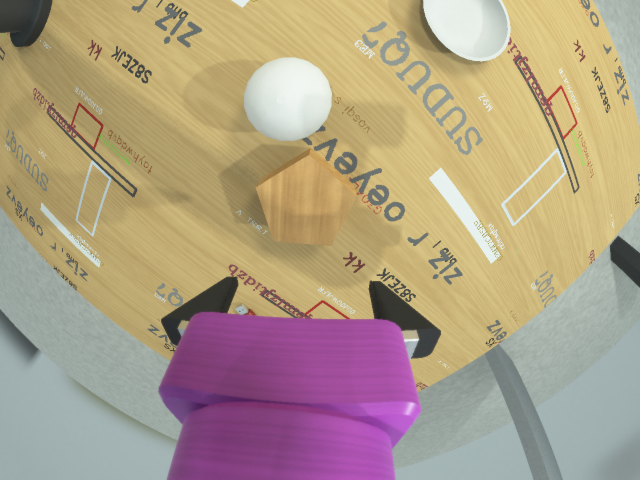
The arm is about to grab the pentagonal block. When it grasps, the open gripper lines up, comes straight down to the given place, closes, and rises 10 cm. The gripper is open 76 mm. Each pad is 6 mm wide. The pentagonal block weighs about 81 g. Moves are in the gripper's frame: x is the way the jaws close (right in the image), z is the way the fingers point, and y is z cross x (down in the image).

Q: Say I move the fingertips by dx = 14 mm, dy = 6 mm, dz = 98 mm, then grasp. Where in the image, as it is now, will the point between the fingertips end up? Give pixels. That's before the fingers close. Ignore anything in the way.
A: (325, 220)

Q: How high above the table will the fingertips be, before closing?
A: 15 mm

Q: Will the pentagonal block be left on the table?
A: Yes.
